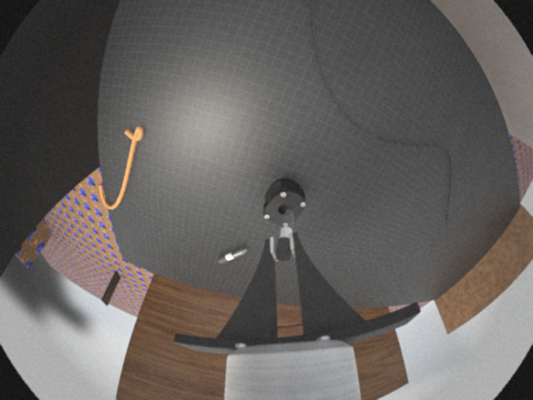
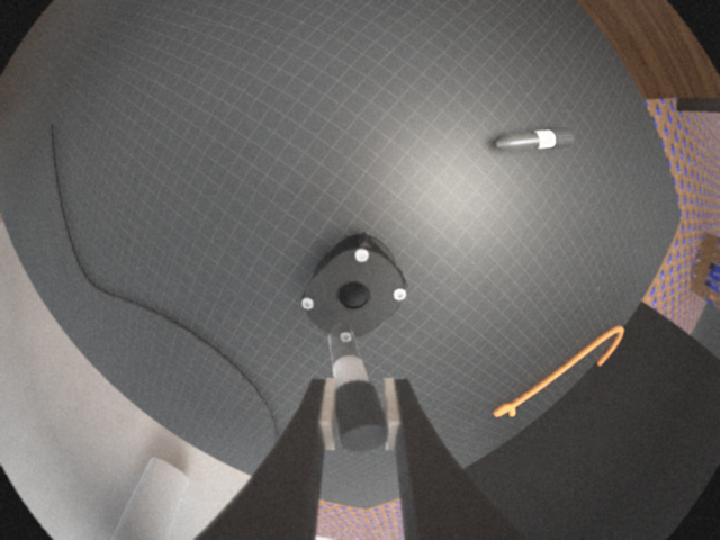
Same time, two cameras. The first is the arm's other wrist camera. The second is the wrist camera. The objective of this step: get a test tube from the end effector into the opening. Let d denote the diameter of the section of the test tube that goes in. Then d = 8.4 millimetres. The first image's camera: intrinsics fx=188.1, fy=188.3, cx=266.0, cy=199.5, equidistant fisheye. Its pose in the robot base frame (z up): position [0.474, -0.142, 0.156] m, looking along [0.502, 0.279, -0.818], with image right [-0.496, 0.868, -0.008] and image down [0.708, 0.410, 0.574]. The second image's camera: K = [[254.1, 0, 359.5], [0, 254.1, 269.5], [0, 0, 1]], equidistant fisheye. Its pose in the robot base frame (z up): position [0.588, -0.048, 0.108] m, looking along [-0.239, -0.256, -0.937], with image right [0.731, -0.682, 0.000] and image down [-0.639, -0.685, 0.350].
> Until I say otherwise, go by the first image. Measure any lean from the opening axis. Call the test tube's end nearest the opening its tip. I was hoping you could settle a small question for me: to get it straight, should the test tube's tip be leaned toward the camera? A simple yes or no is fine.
No
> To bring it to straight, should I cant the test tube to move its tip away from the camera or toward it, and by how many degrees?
Tip away from the camera, 3°
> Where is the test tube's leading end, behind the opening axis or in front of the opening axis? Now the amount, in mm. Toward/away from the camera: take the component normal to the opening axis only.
7.2 mm in front
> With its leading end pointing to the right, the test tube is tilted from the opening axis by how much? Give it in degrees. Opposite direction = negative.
10
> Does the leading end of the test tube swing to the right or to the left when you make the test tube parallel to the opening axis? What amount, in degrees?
10° left
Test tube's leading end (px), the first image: [289, 209]
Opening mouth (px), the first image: [284, 210]
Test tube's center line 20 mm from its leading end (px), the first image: [286, 227]
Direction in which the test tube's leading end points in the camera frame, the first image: [0.18, -0.63, 0.76]
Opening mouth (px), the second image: [353, 297]
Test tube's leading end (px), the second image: [338, 325]
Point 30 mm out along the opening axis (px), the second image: [350, 347]
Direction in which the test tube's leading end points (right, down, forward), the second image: [-0.19, -0.32, 0.93]
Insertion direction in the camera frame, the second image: [0.00, -0.35, 0.94]
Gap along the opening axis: 9.0 mm
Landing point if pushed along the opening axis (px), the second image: [340, 312]
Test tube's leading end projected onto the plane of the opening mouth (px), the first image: [288, 203]
